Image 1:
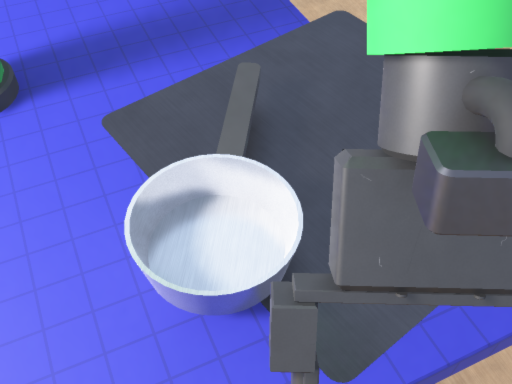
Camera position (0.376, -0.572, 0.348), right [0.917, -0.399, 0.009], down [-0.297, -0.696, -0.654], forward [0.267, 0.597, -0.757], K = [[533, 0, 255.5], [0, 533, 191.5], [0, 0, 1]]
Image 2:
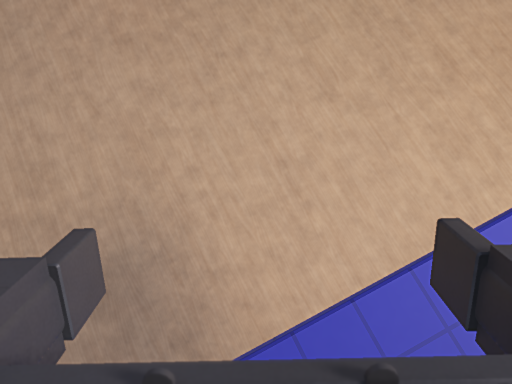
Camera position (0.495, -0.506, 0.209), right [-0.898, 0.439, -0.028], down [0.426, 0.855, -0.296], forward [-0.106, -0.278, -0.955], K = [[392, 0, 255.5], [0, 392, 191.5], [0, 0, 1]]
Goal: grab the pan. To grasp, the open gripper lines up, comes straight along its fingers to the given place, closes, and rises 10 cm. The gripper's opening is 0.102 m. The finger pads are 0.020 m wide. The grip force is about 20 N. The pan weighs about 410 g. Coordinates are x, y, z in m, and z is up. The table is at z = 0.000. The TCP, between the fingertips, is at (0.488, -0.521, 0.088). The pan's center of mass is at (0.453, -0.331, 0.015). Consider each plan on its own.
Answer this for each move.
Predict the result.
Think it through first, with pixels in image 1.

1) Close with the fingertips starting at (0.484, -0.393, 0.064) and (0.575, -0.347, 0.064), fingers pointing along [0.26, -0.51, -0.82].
Open fingertips: (293, 235) and (374, 151)
Their height above the table: 0.064 m
Way in: clear.
Between the pads: nothing. They close 0.031 m to the side of it.
Answer: The fingers miss it, and close on air.

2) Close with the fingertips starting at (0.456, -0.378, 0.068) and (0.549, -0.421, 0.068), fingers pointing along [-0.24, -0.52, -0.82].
Open fingertips: (245, 228) and (401, 232)
Their height above the table: 0.068 m
Way in: clear.
Between the pads: nothing. They close 0.025 m short of it.
Answer: The fingers miss it, and close on air.
